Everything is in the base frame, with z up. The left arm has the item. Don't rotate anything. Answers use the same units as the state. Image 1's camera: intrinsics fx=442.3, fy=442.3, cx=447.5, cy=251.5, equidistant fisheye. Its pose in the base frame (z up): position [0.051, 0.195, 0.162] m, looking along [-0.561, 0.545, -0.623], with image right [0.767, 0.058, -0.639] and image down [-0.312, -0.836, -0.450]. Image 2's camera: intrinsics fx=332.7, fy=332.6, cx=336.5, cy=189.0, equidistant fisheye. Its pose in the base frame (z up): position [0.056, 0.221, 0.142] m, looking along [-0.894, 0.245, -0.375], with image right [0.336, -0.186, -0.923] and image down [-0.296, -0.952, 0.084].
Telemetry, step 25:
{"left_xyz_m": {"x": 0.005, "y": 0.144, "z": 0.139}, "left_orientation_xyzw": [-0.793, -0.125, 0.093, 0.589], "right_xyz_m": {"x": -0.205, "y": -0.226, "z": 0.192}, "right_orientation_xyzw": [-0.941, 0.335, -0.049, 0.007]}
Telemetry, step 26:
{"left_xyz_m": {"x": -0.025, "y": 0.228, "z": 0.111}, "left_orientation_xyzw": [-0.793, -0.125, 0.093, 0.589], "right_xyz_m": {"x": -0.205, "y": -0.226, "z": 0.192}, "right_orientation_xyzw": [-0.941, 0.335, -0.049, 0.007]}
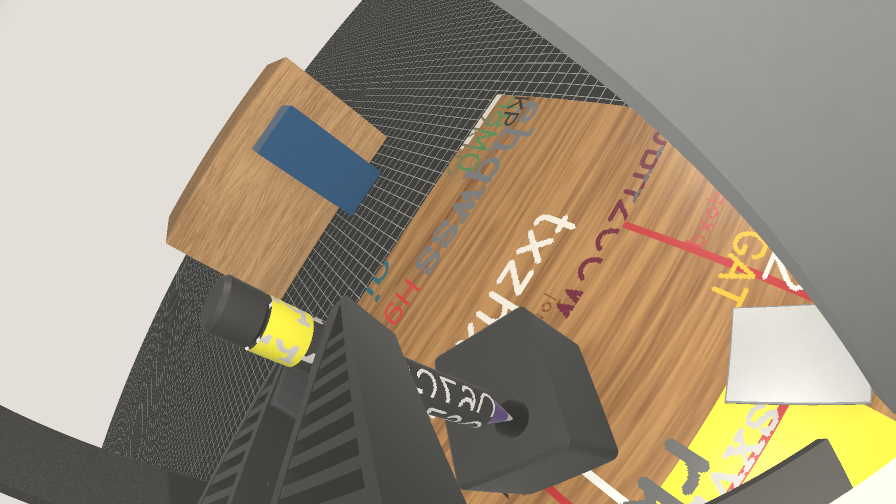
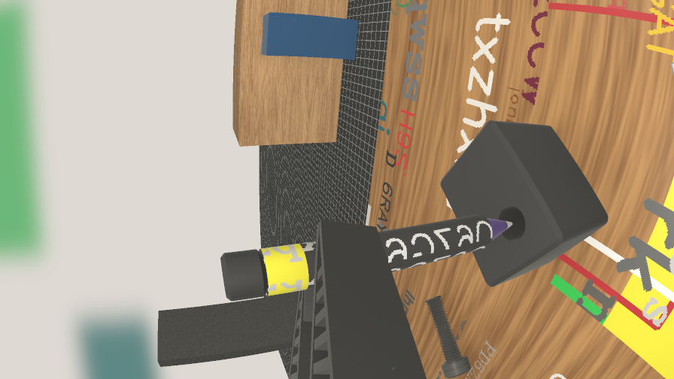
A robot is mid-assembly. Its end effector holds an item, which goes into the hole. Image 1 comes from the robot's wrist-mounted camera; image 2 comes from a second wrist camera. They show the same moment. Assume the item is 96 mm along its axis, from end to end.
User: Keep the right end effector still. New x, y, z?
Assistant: {"x": -0.205, "y": -0.226, "z": 0.192}
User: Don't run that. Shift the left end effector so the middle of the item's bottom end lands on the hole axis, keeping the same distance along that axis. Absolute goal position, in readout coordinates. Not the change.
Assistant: {"x": -0.025, "y": 0.228, "z": 0.111}
